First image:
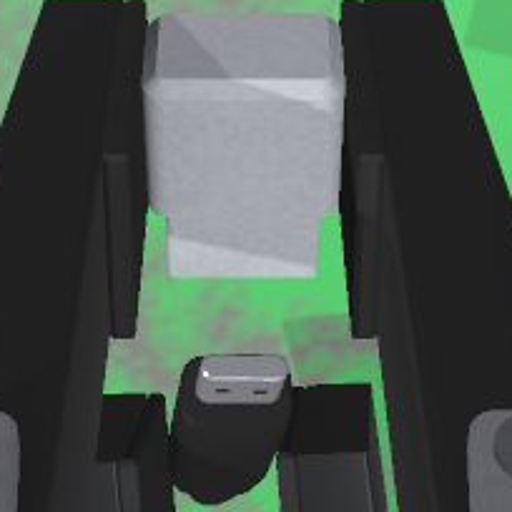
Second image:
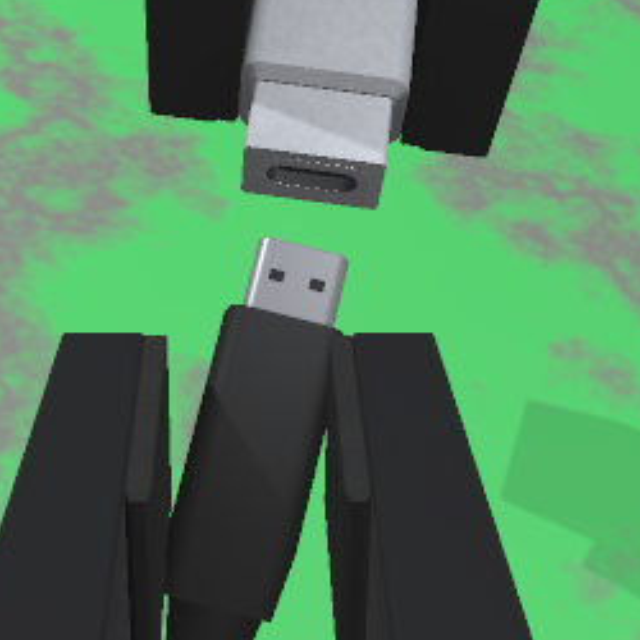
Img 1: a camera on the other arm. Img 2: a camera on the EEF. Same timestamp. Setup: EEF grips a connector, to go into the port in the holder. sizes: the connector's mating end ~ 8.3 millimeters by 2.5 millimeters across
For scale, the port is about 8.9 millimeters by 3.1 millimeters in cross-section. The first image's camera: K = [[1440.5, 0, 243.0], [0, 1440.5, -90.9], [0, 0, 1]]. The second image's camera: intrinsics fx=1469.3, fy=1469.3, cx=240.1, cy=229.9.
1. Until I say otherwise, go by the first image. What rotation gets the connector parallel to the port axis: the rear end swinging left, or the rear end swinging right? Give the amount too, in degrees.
6.1° right
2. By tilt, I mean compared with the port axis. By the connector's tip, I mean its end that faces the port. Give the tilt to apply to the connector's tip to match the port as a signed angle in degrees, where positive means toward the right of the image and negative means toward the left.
-6.1°
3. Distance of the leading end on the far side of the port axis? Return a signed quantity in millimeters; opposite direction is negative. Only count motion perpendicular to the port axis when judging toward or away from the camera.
-5.0
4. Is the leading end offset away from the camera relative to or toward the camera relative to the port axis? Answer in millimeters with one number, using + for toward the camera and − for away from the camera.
+5.0
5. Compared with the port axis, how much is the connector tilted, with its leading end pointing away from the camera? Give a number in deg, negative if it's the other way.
-18.3
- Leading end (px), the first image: [245, 366]
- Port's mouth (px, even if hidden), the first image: [243, 243]
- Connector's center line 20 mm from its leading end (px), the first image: [224, 431]
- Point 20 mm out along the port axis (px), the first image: [243, 380]
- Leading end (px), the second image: [304, 248]
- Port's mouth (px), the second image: [311, 178]
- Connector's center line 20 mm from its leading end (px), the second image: [250, 466]
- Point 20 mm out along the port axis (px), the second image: [287, 360]
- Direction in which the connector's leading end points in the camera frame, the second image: [0.24, -0.94, 0.24]
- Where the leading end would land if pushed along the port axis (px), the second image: [317, 148]
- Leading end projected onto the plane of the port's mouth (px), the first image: [245, 286]
